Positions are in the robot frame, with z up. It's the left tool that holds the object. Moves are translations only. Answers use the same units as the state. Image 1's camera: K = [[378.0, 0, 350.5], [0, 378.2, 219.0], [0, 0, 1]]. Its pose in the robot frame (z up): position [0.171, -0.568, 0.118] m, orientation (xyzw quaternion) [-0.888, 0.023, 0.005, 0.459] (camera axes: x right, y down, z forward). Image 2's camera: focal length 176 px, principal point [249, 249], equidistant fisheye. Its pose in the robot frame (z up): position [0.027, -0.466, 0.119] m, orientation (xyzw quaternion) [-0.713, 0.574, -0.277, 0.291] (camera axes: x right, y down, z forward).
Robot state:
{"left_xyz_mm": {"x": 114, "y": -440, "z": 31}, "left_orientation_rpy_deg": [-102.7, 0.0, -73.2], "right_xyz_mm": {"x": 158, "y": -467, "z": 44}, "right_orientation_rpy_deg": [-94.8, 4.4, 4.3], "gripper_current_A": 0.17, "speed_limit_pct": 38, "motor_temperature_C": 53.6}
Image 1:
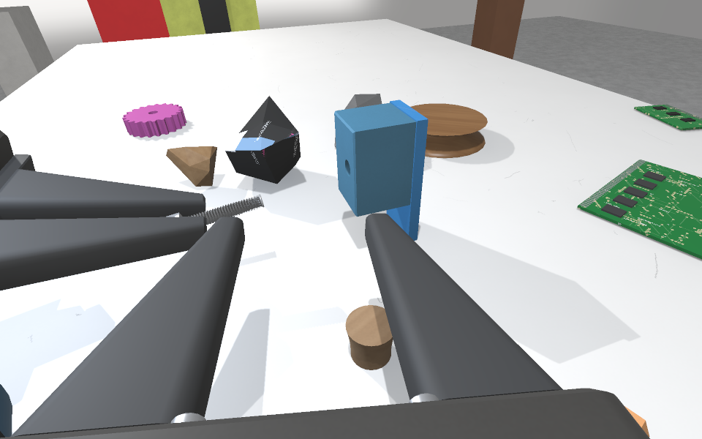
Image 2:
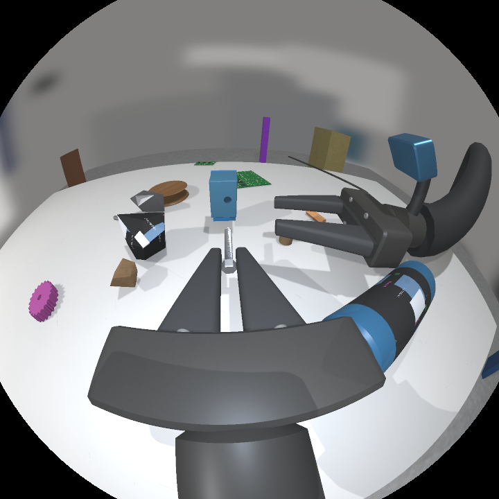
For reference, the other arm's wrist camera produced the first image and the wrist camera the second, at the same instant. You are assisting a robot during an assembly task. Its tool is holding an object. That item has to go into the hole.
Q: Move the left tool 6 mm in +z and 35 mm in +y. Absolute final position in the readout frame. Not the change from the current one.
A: {"x": 114, "y": -405, "z": 37}
